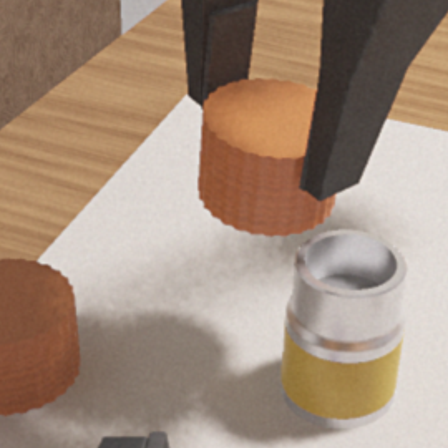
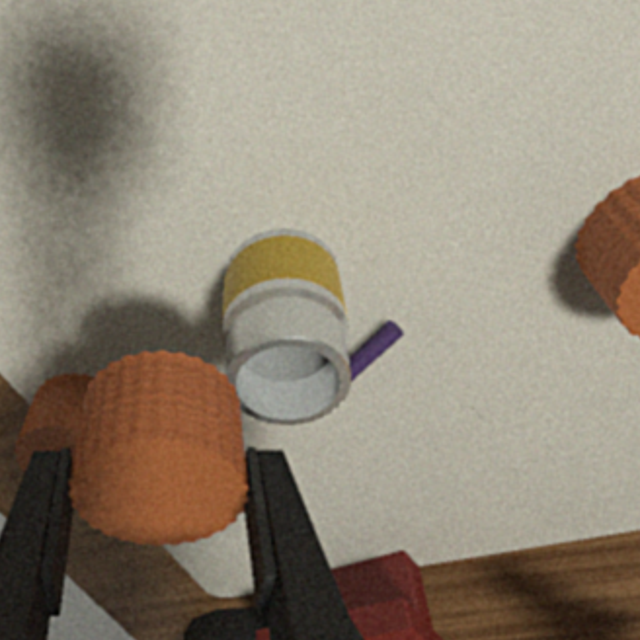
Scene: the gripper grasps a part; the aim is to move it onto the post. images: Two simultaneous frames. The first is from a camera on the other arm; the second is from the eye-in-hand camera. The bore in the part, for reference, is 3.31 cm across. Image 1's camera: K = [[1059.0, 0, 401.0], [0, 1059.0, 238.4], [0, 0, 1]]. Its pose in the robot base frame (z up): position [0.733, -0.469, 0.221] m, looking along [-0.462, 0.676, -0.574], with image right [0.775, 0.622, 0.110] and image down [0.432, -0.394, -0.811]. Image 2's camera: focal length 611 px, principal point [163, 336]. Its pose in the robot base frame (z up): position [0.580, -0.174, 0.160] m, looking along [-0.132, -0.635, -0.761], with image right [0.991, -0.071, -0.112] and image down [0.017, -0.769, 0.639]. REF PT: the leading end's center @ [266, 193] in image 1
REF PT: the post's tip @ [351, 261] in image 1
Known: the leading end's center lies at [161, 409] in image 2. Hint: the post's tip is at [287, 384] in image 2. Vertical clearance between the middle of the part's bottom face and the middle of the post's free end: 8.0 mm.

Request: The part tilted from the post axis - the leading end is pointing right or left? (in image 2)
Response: left
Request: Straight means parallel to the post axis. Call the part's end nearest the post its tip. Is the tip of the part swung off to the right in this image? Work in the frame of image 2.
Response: No.
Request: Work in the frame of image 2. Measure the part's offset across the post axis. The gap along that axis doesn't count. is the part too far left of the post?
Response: yes
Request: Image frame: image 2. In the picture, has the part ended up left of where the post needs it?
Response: Yes
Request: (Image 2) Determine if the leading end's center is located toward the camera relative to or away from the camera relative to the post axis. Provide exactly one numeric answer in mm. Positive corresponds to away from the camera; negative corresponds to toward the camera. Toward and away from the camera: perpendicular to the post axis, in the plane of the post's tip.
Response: +3
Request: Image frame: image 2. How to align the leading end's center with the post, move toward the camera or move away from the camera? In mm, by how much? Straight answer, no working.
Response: toward, 3 mm
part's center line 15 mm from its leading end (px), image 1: [271, 149]
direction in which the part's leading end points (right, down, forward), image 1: [-0.17, 0.77, 0.62]
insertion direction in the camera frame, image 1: [-0.11, 0.81, 0.57]
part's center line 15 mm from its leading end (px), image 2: [159, 457]
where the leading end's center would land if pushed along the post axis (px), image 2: [165, 386]
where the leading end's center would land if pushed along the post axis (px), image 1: [265, 216]
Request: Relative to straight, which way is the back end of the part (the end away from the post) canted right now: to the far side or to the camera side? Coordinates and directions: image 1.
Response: Camera side
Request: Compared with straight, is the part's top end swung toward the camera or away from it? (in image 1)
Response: The top end is swung toward the camera.
